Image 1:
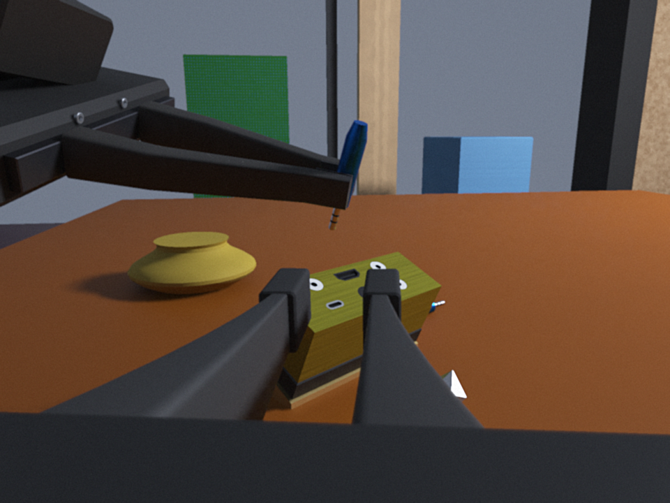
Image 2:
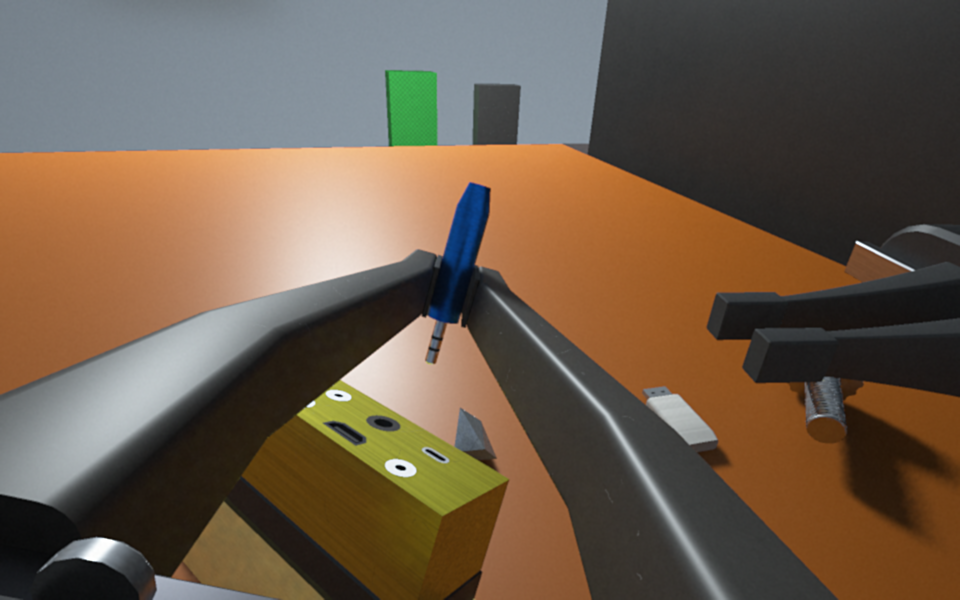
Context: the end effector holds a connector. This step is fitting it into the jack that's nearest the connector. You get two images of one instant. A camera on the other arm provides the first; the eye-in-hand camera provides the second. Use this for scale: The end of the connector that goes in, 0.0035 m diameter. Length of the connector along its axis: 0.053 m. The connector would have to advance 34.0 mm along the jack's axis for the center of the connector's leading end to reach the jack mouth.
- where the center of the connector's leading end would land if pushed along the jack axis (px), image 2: (400, 467)
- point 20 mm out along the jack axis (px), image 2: (417, 407)

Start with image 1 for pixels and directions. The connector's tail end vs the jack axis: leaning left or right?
left
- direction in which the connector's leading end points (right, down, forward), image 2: [-0.28, 0.95, 0.16]
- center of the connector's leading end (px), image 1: (331, 229)
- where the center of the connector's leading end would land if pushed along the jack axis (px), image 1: (314, 284)
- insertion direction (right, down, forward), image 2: [-0.27, 0.95, 0.13]
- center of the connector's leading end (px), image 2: (430, 363)
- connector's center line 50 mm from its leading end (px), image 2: (476, 196)
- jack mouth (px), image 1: (314, 284)
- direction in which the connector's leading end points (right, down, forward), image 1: [-0.25, 0.83, 0.50]
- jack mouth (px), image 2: (400, 467)
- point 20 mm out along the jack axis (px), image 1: (324, 252)

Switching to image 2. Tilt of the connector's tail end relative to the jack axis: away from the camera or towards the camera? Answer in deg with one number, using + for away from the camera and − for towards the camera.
-2

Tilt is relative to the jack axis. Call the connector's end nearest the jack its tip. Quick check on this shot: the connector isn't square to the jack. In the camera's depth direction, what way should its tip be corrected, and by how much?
Toward the camera, 2°
